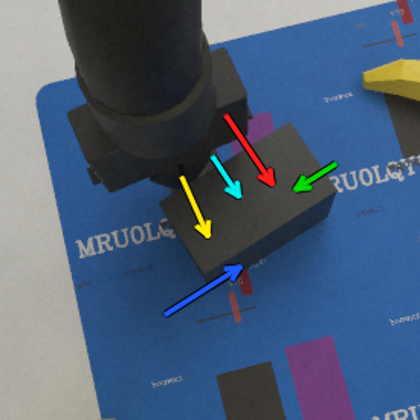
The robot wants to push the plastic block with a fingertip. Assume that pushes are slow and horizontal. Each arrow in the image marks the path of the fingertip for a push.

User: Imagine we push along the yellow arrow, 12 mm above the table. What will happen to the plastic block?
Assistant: It slides, and turns counterclockwise by about 30° (seen from above).
